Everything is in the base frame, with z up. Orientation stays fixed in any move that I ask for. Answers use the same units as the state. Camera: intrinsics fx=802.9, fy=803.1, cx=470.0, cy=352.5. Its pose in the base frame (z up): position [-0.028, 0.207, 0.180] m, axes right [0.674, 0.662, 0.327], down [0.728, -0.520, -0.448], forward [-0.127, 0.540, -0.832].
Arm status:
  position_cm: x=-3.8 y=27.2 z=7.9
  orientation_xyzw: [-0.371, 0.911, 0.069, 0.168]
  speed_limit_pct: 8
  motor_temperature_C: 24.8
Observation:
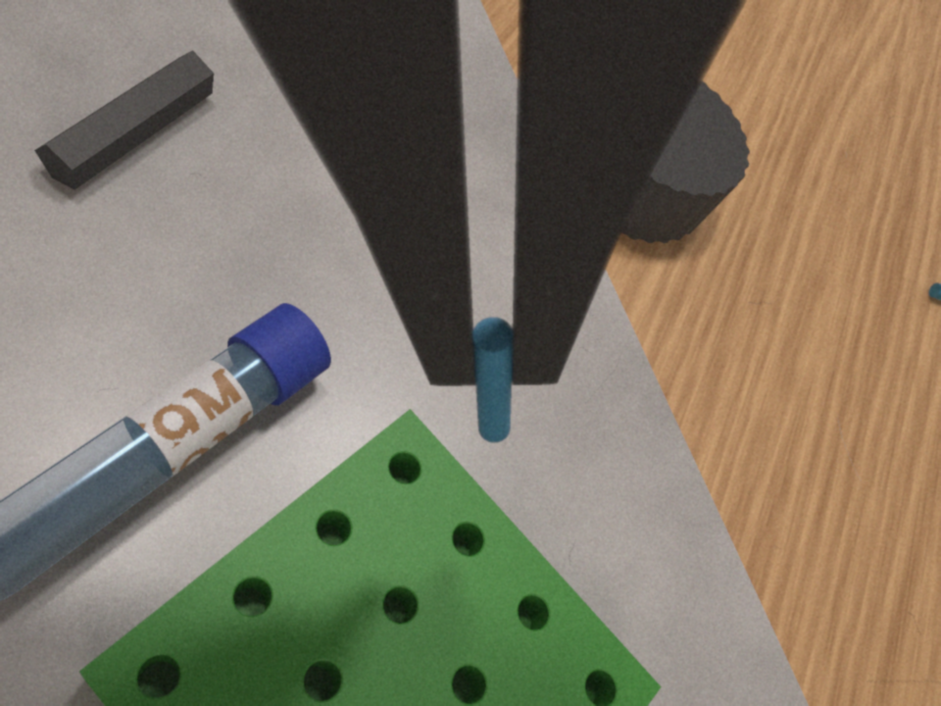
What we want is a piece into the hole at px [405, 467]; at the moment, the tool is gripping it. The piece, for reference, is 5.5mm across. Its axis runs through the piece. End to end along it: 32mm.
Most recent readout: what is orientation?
[-0.371, 0.911, 0.069, 0.168]

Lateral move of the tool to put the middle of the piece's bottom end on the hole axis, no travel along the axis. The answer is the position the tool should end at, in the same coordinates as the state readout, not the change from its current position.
x=-4.7 y=27.7 z=7.9

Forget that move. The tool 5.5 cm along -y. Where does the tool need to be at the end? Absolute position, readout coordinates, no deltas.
x=-3.8 y=21.7 z=7.9
